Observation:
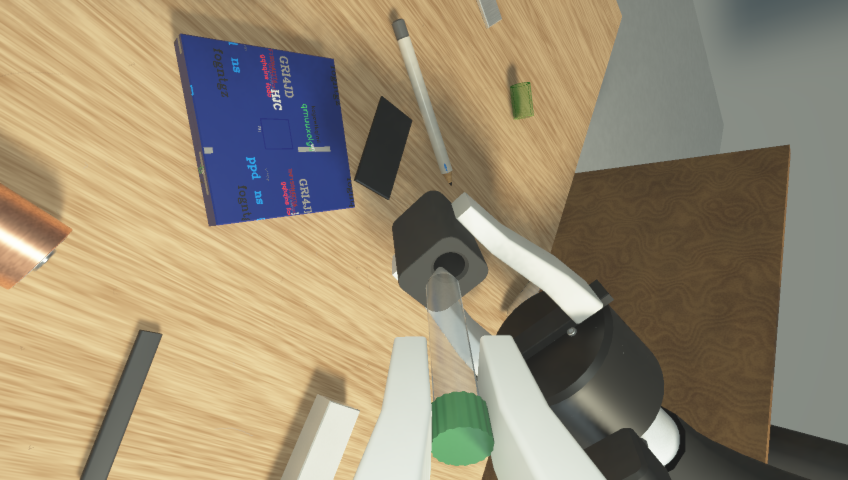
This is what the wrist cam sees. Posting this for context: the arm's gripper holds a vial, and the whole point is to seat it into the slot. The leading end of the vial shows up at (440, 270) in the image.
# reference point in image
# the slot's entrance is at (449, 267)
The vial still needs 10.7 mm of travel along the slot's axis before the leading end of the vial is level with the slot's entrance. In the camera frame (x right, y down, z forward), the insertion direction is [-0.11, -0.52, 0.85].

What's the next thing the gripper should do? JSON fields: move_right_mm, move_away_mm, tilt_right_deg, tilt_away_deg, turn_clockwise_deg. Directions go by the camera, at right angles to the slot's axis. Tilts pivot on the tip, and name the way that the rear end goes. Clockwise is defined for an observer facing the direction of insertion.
{"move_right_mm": 3.9, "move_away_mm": 7.7, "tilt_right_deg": 5, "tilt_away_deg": 1, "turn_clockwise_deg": 0}
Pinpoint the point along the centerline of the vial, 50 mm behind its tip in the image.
(453, 372)
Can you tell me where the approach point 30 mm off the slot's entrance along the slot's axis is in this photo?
(465, 315)
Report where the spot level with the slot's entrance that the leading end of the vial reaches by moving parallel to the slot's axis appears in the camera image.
(436, 255)
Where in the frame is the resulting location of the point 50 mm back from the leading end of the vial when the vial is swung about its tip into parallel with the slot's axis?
(468, 371)
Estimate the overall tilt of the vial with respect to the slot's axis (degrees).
5°
